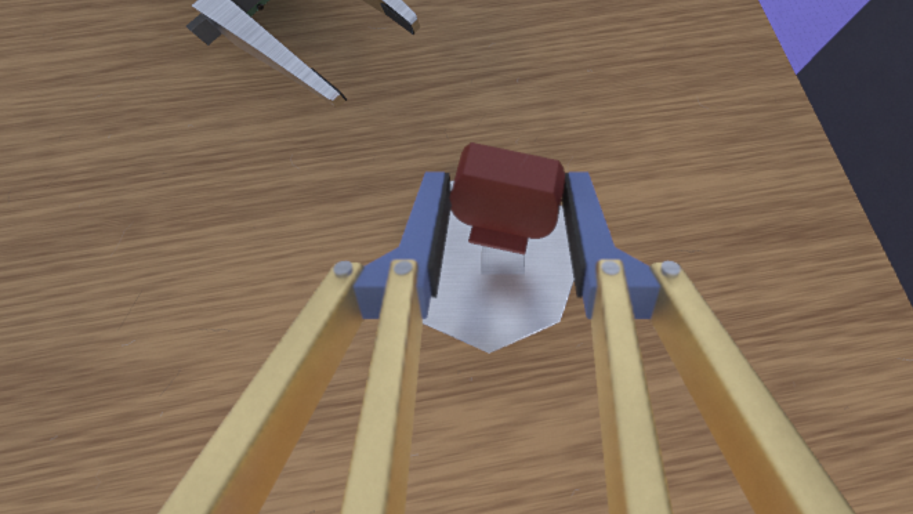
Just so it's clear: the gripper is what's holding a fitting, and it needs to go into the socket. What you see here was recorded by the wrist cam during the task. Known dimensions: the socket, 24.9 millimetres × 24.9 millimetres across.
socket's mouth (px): (503,252)
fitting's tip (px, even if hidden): (502,224)
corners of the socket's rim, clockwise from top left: (482,231), (524,231), (525,274), (481,274)
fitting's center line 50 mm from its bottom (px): (508,187)
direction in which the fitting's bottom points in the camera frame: [-0.05, 0.36, 0.93]
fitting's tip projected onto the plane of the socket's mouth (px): (503,257)

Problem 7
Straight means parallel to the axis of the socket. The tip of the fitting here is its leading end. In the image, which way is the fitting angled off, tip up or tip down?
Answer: Tip up

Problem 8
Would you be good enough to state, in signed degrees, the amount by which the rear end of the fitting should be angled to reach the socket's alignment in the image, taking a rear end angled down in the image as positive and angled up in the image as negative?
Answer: -2°

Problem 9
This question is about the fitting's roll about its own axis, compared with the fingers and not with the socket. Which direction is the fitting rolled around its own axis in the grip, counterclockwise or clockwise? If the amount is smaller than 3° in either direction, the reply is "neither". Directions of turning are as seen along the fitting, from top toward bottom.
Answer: clockwise

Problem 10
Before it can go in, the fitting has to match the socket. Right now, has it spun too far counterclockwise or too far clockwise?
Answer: clockwise

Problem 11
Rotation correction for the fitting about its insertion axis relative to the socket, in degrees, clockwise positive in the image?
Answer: -11

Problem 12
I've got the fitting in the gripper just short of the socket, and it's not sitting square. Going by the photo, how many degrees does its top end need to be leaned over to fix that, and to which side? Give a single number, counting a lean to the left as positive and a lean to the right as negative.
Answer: 3°

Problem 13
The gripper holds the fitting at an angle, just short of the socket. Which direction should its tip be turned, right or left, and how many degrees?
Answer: Right, 3 degrees

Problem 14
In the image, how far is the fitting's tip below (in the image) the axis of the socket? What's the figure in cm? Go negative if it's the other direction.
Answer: +0.3

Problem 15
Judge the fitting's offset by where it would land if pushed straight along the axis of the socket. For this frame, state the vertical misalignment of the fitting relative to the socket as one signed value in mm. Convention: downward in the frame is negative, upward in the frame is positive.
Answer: -3 mm
